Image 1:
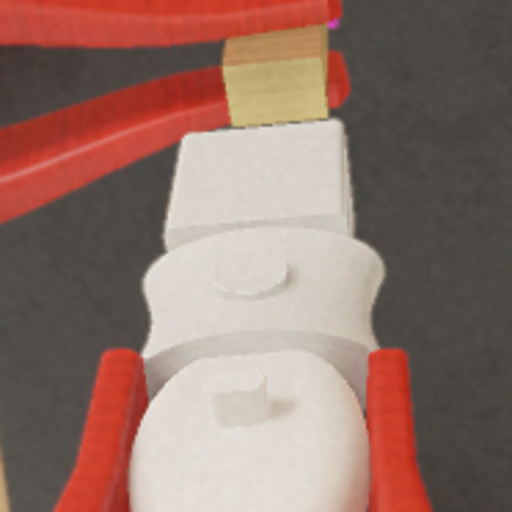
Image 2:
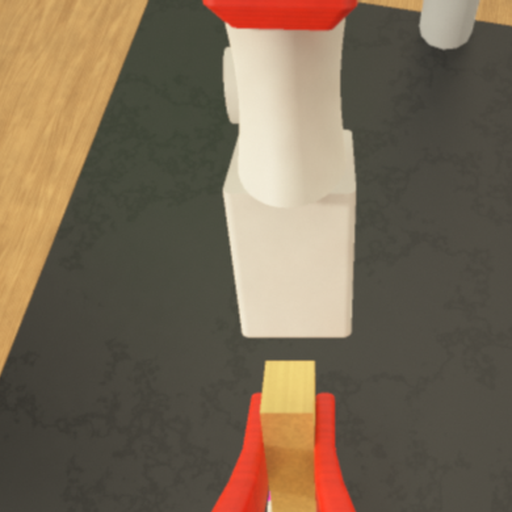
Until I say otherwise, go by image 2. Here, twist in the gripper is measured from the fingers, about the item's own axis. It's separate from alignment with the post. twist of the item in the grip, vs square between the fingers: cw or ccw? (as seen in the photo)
ccw
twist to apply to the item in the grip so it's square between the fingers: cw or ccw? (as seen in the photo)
cw
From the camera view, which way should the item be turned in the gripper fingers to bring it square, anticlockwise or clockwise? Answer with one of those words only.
clockwise
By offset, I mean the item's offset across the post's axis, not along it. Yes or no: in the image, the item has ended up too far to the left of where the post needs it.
No
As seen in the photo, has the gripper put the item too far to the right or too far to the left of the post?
It has put it too far to the right.
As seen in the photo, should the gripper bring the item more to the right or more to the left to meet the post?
It should bring it more to the left.
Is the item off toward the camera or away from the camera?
toward the camera
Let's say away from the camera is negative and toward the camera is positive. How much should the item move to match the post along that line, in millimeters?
-0.7 mm
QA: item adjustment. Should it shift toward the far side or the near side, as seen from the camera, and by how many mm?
Far side, 0.7 mm
